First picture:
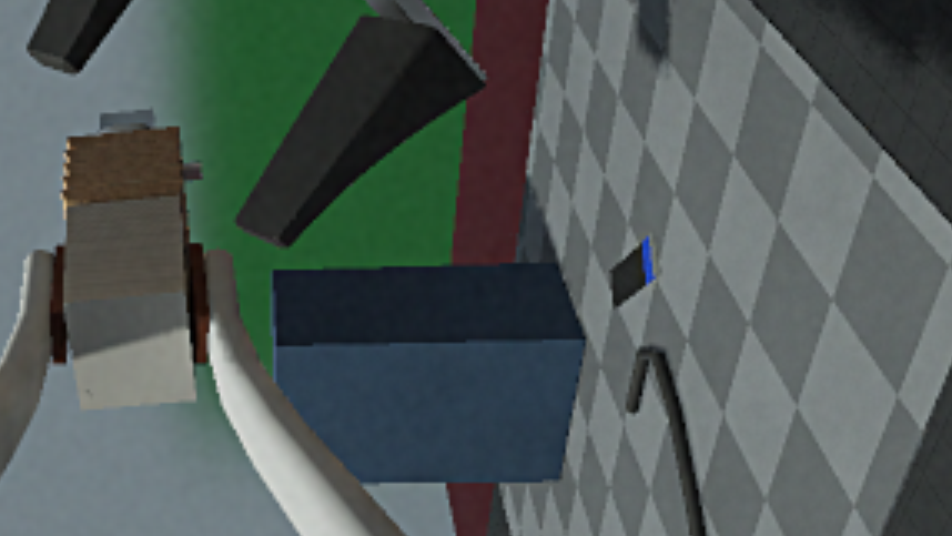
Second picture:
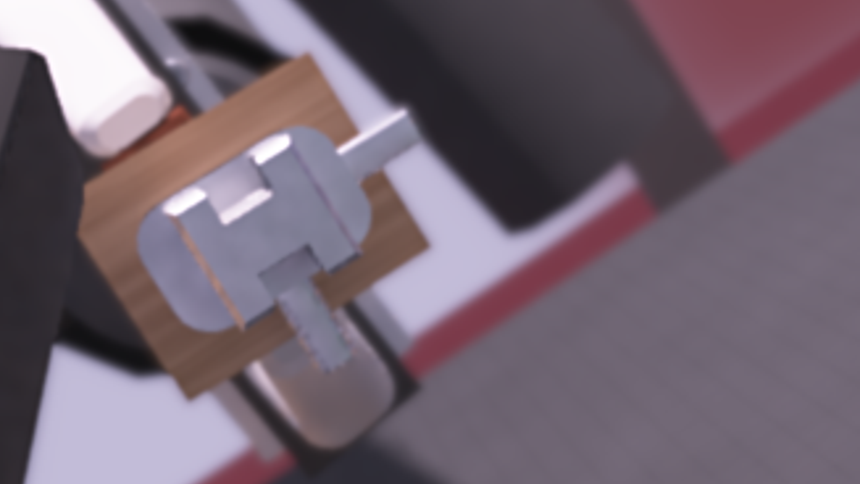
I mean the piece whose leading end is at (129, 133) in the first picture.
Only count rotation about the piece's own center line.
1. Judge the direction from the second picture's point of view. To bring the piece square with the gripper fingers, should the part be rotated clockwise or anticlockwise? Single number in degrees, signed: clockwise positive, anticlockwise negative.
-6.0
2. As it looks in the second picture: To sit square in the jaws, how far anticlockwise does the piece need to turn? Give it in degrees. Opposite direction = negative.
6.0
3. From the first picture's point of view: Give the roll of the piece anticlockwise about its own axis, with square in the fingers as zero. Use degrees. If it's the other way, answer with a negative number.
6.0
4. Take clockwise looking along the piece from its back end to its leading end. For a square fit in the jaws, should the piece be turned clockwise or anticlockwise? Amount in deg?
clockwise, 6.0°
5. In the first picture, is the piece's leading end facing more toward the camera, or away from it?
away
